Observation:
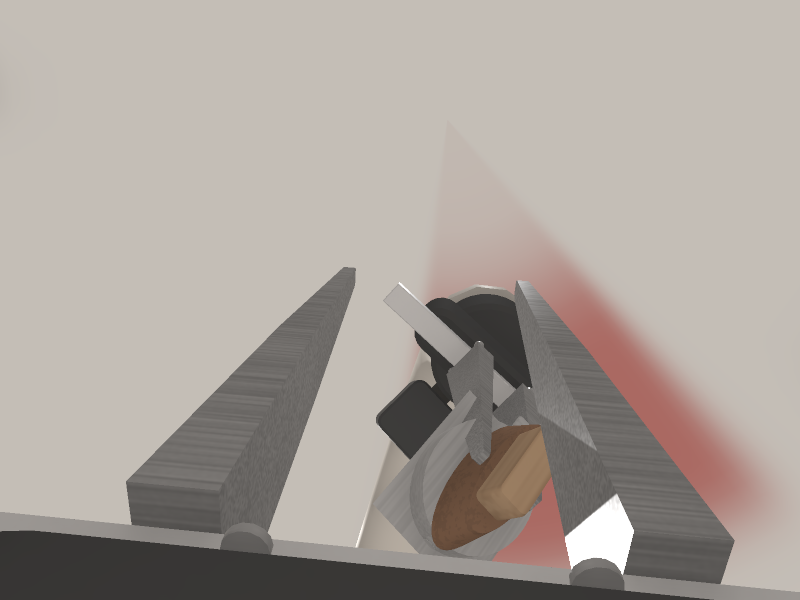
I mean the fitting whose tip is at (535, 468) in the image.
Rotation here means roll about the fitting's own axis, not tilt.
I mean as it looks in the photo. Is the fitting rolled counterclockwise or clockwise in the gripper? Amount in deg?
5° clockwise
